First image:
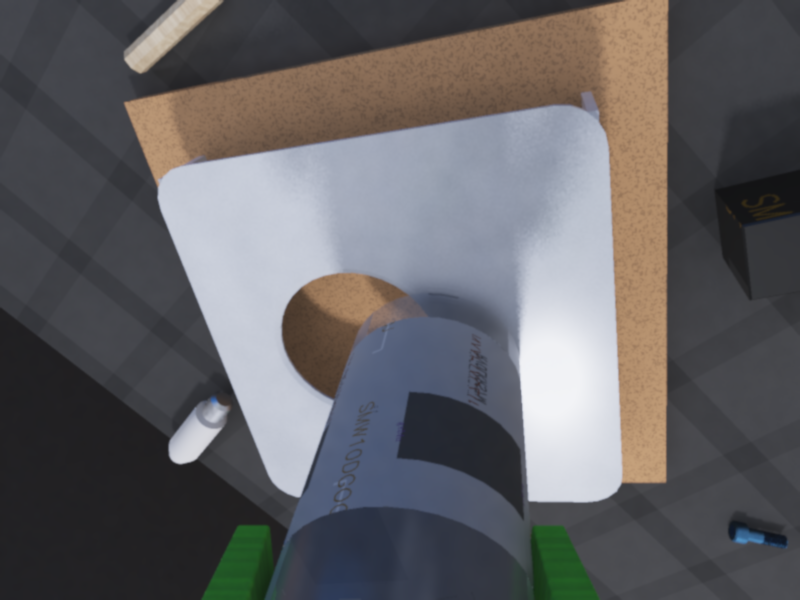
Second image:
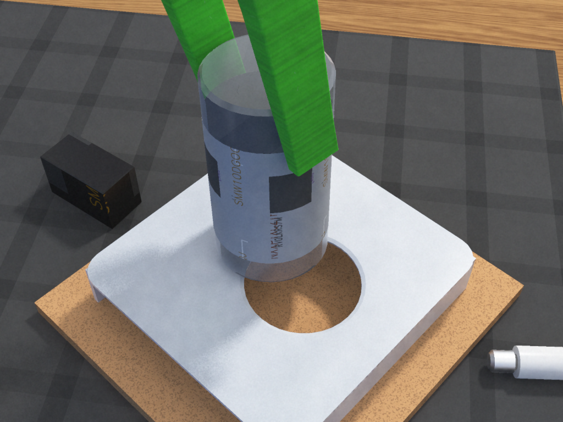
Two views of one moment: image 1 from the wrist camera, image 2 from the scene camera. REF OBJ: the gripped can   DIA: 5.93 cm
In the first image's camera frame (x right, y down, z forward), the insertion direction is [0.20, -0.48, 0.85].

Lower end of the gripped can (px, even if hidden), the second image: [271, 240]
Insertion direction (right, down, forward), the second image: [0.00, 0.64, 0.77]
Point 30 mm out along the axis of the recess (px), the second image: [304, 245]
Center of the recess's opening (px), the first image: [357, 347]
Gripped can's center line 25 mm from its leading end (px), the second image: [270, 207]
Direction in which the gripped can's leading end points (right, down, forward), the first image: [0.13, -0.51, 0.85]
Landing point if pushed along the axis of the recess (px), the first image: [436, 358]
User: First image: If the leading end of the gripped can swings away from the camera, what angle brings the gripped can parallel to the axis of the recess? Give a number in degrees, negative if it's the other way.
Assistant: 0
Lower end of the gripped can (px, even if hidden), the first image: [435, 361]
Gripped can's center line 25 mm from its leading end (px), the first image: [428, 408]
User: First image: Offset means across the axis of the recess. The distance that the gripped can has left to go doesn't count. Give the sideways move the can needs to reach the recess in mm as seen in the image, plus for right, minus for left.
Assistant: -28 mm
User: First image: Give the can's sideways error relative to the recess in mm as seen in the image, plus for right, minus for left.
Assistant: +28 mm
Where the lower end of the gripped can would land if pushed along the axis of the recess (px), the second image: [271, 243]
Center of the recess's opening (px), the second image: [302, 281]
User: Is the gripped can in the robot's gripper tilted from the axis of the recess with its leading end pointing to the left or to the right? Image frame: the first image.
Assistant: Left
